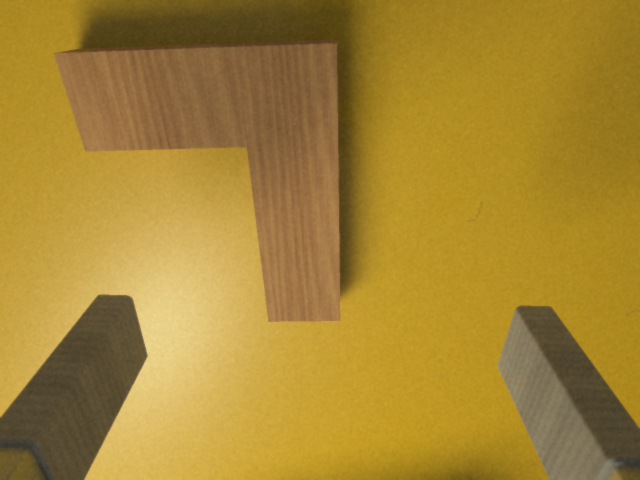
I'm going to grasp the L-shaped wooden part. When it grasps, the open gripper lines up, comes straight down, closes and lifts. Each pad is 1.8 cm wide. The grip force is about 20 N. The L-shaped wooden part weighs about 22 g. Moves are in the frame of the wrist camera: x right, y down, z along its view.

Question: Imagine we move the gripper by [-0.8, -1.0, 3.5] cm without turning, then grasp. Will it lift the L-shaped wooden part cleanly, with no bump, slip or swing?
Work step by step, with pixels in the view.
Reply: Open fingertips: [162, 275] and [436, 282]
Their height above the table: 0.5 cm
Way in: clear.
The fingers overlap it by 0.6 cm from their tips.
Width at the pads: 2.5 cm
Once gripped, the pads press on it head-on.
Weight: about 22 g
Center of mass: [255, 167], 4.2 cm horizontally from the middle of where it's gripped
The pads can hold that.
Answer: Yes

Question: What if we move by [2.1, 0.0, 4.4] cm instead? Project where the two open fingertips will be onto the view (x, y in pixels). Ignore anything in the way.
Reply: [250, 302] and [508, 308]

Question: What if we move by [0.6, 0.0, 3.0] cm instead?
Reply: [198, 308] and [482, 316]

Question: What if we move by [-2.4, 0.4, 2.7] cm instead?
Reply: [105, 320] and [393, 328]

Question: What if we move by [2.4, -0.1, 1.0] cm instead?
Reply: [241, 317] and [575, 326]

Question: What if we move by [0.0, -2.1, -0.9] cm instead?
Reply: [124, 247] and [523, 257]

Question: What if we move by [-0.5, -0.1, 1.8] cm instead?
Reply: [150, 311] and [461, 319]
